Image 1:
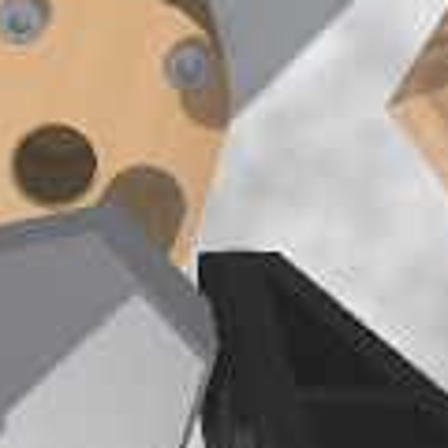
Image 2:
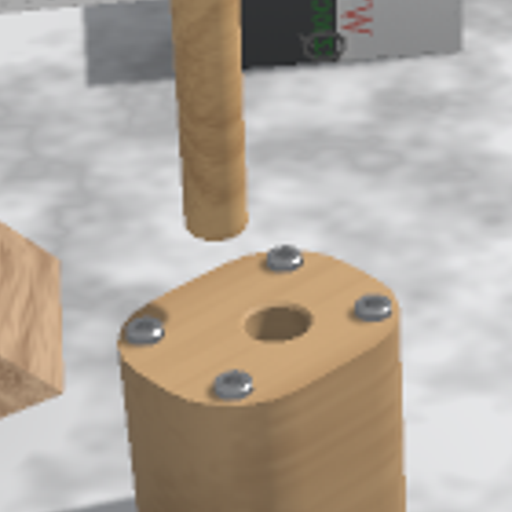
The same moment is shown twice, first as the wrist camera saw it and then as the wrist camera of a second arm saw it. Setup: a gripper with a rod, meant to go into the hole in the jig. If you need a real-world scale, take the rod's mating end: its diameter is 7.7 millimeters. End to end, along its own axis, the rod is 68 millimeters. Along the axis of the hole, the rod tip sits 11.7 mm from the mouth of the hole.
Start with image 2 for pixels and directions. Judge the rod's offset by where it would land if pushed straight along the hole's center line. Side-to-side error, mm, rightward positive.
-6.3 mm

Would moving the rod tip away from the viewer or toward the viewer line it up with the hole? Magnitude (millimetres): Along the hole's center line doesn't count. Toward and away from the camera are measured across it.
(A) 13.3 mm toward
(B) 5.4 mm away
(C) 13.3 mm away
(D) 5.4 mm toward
D

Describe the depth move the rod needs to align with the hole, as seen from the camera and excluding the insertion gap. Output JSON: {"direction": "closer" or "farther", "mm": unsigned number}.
{"direction": "closer", "mm": 5.4}

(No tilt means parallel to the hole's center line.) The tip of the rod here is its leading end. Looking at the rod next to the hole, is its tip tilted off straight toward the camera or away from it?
Its tip is tilted off away from the camera.

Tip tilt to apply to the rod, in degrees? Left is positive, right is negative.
-2°

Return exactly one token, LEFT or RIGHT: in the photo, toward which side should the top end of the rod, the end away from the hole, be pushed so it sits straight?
LEFT
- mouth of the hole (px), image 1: (55, 165)
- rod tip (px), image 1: (143, 206)
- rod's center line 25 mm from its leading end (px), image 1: (116, 259)
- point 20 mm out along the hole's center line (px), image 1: (49, 222)
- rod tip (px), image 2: (216, 221)
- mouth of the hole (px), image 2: (276, 321)
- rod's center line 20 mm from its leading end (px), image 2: (209, 87)
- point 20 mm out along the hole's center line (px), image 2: (266, 180)
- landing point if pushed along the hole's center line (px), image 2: (222, 301)
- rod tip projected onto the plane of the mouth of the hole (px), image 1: (142, 174)

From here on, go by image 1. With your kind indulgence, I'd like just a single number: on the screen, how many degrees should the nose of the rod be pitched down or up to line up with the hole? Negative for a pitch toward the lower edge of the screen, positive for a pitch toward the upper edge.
+6°

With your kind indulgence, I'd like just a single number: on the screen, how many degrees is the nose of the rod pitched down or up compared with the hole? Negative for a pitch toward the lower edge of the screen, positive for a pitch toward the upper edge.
-6°
